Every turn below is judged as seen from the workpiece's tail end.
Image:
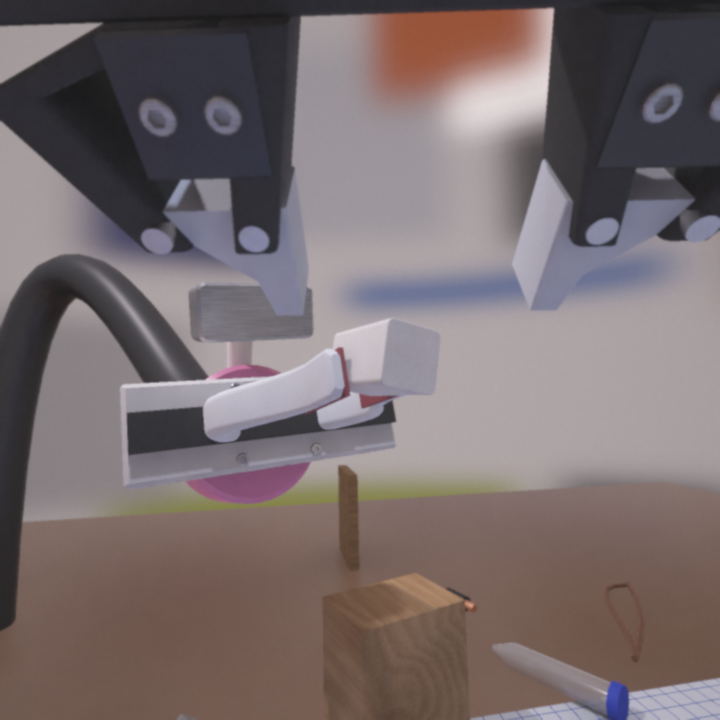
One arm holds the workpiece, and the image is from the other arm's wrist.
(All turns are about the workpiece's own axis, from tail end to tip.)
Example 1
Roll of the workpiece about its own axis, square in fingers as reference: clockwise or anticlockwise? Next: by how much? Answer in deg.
anticlockwise, 13 degrees
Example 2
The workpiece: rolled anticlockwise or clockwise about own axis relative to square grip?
anticlockwise
